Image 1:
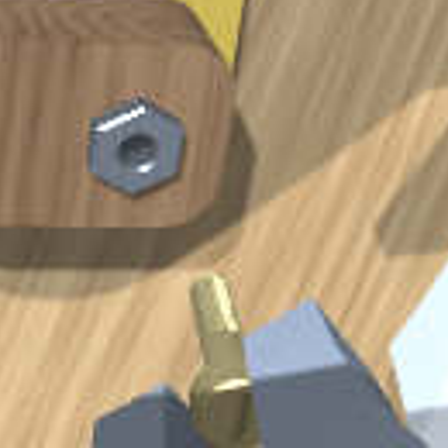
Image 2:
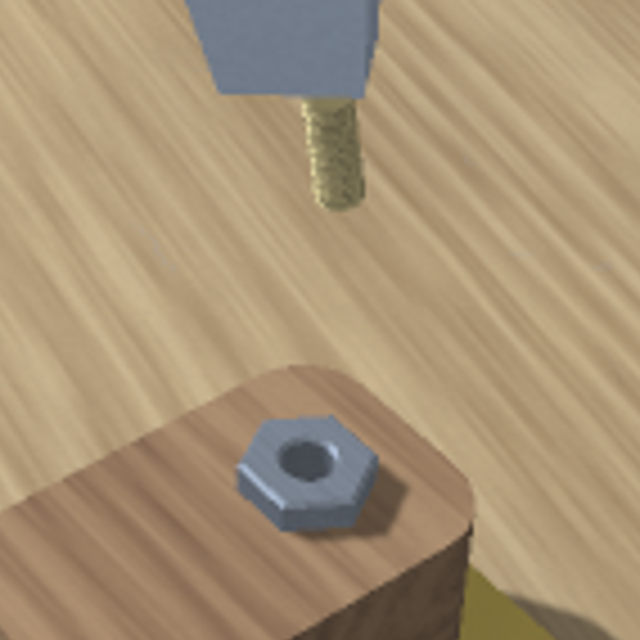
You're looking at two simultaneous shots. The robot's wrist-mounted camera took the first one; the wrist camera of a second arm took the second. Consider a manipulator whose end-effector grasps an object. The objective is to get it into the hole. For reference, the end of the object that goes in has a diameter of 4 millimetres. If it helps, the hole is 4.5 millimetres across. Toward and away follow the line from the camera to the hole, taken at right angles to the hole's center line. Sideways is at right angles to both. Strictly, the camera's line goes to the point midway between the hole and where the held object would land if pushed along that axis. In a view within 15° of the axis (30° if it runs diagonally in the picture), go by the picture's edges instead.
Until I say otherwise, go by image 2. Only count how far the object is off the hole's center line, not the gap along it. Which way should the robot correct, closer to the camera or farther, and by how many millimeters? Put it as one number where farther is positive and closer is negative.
-0.9 mm
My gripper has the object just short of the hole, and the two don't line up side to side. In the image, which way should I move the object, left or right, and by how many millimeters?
Left, 1.0 mm
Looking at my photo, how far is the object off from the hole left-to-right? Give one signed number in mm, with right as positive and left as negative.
+1.0 mm
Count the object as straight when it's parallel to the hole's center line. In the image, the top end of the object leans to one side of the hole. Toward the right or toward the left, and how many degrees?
Toward the left, 9°
